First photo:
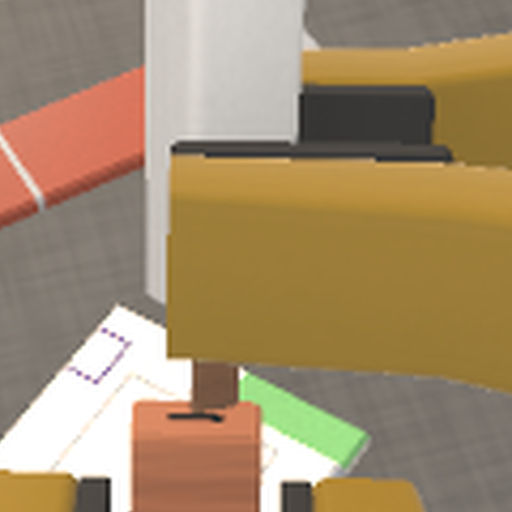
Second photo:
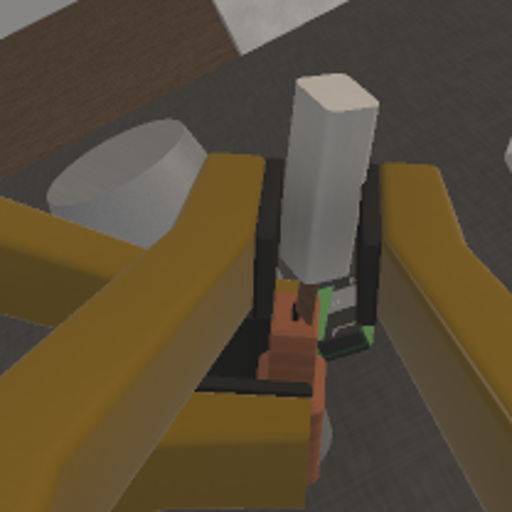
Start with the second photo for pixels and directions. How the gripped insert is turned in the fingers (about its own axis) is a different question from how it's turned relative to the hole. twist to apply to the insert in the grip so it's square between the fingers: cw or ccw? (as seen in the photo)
cw
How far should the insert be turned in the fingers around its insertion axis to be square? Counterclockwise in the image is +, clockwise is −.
-31°
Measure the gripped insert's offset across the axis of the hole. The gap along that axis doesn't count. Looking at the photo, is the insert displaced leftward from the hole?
No
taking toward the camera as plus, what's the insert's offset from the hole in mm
+1 mm
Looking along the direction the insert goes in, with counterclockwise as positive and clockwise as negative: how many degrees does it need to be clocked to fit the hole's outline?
-31°
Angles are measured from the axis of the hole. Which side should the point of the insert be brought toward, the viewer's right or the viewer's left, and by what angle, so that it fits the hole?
The viewer's right, 3°
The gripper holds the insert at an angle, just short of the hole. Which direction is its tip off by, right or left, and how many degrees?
Left, 3 degrees
